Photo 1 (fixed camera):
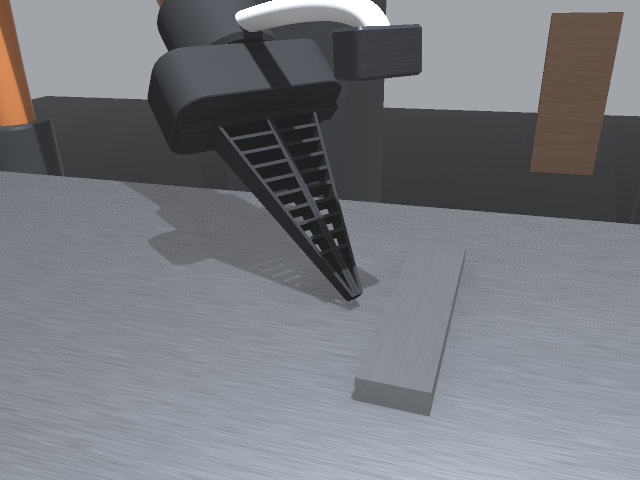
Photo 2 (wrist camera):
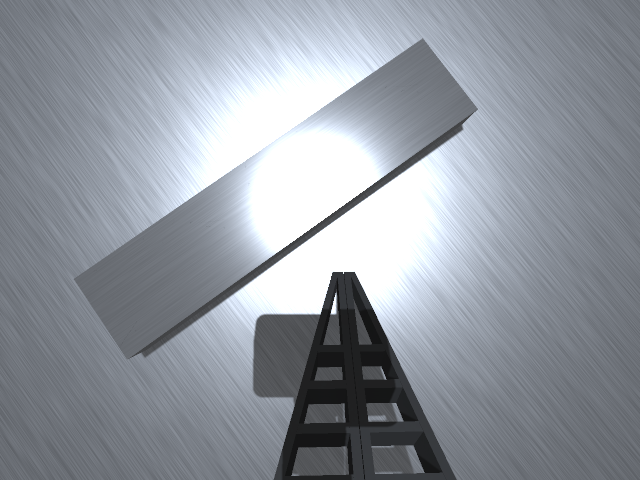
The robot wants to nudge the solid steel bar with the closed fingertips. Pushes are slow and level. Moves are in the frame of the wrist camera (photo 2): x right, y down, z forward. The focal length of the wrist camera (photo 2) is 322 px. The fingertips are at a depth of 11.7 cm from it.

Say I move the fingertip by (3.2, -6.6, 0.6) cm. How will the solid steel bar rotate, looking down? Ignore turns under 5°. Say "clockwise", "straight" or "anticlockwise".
anticlockwise
